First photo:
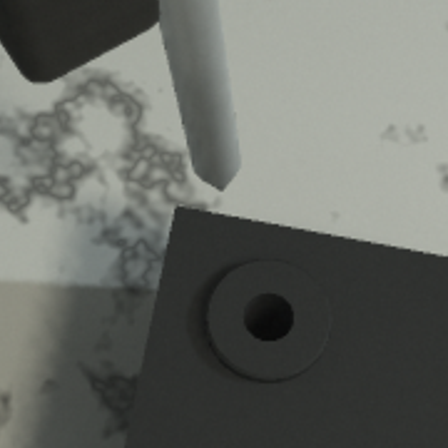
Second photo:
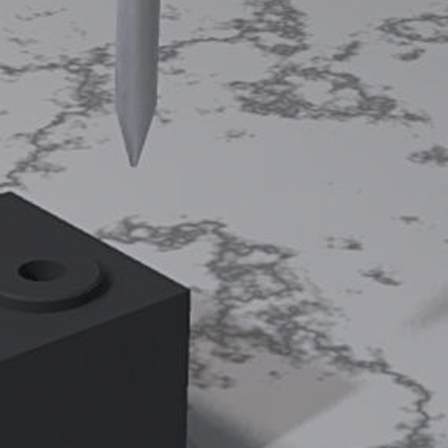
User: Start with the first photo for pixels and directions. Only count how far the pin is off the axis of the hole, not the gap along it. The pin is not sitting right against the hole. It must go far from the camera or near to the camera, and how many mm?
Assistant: Near to the camera, by 9 mm.

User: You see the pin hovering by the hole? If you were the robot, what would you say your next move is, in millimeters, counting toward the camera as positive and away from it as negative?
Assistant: +9 mm

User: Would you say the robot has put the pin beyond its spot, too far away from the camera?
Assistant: Yes

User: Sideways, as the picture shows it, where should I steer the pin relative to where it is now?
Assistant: Further right

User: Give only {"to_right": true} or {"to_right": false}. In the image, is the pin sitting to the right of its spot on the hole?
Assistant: {"to_right": false}

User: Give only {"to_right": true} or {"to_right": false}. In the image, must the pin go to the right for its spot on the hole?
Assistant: {"to_right": true}

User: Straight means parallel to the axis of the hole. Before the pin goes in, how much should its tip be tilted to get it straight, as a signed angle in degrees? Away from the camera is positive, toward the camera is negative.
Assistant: -3°

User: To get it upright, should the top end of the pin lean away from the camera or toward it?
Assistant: away

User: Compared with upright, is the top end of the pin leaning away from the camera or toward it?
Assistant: toward

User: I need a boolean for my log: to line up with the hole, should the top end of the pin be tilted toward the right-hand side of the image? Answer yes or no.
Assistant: yes
